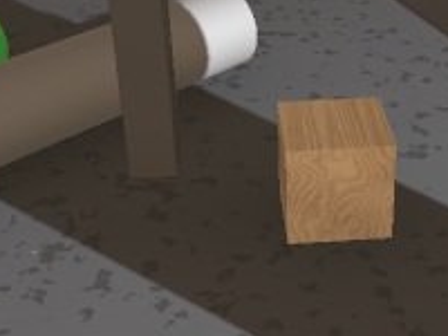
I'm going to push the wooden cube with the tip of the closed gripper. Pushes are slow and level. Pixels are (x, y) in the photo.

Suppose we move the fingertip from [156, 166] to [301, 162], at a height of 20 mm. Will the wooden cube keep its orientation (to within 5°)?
Yes.
